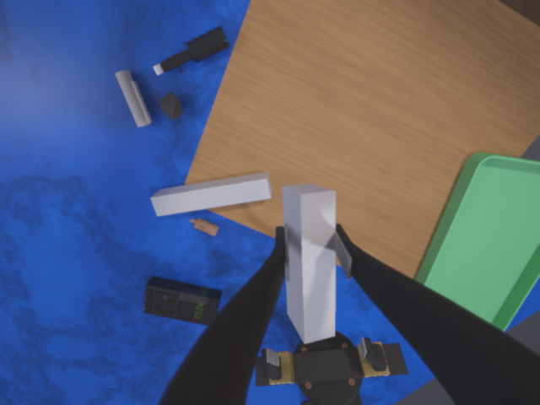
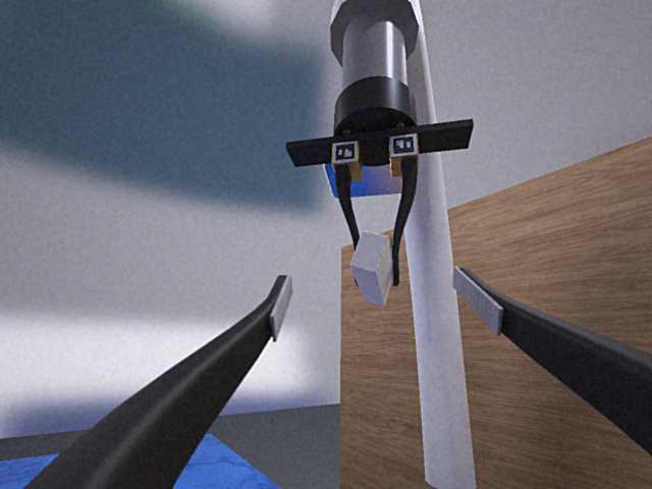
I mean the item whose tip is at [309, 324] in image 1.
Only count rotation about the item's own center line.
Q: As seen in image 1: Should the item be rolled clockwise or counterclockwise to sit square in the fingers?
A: clockwise

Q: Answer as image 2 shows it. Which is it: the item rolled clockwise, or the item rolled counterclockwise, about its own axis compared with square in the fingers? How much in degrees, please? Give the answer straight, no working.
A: clockwise, 18 degrees

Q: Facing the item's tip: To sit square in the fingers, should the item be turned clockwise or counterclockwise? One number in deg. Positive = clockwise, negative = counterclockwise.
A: -18

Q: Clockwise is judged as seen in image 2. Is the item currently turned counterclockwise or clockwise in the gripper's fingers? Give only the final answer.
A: clockwise
